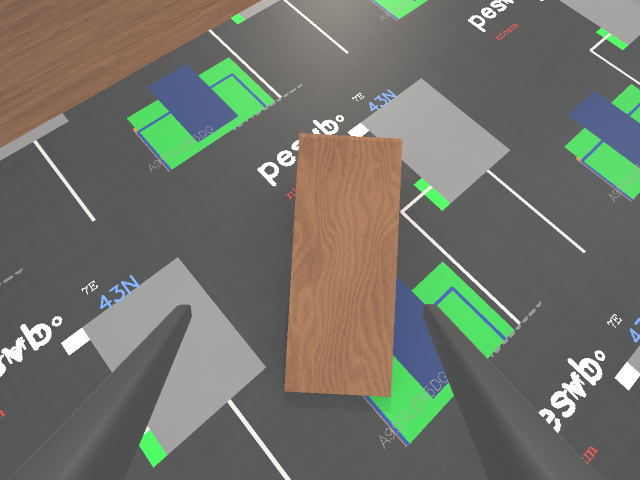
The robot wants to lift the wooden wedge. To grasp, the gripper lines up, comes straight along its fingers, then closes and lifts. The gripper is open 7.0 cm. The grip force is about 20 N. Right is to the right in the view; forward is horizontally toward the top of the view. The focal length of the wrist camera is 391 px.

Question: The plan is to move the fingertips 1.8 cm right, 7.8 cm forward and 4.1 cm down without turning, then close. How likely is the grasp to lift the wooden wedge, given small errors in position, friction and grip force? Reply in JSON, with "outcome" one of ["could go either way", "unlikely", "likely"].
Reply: {"outcome": "could go either way"}

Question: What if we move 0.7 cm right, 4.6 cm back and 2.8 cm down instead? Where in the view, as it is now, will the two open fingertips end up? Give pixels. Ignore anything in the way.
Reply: [219, 472] and [433, 469]

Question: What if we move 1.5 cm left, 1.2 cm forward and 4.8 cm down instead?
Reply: [190, 306] and [355, 306]
